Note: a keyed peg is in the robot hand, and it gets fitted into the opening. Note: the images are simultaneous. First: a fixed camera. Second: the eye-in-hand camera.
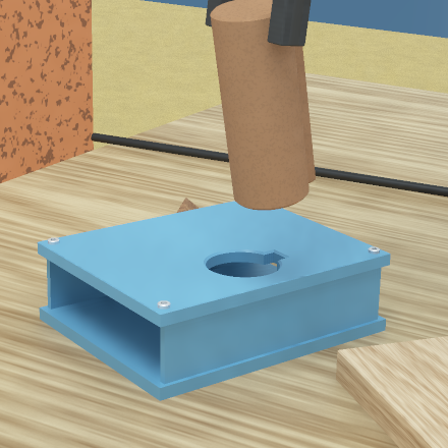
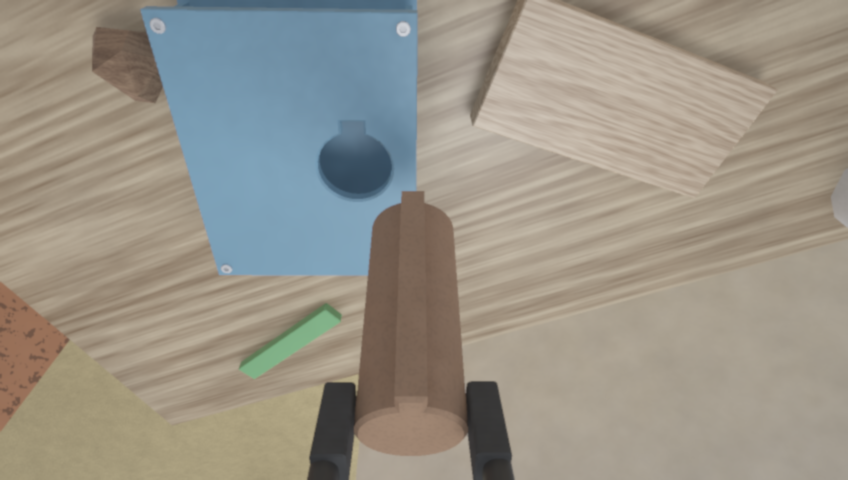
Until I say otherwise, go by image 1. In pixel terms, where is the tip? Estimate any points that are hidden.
[271, 195]

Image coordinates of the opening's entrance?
[242, 262]

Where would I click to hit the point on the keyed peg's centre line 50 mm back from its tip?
[258, 83]

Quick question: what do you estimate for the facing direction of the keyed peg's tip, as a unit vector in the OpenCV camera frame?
[0.11, 0.90, 0.42]

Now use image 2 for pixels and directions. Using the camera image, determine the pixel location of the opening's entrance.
[354, 168]

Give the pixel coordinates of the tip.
[412, 230]

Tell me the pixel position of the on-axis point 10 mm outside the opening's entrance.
[352, 179]

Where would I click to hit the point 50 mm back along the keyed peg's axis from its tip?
[411, 338]

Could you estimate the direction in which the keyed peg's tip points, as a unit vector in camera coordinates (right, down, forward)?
[-0.01, -0.72, 0.70]

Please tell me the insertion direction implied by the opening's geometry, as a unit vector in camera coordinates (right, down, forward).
[-0.02, -0.59, 0.81]

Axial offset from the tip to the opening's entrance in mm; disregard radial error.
40 mm

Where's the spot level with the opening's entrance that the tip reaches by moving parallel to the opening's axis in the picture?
[413, 180]

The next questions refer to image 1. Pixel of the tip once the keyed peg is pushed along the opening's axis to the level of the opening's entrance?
[268, 283]

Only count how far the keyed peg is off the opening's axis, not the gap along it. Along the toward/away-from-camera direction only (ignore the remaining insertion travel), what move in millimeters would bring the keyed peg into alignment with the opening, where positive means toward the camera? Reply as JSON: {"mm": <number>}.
{"mm": -24}

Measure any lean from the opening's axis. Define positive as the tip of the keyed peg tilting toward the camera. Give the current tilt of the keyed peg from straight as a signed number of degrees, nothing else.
-6

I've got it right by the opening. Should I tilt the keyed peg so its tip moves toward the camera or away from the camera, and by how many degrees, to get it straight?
Tip toward the camera, 6°

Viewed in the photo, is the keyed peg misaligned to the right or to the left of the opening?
Right

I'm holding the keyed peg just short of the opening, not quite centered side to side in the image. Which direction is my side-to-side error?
Rightward.
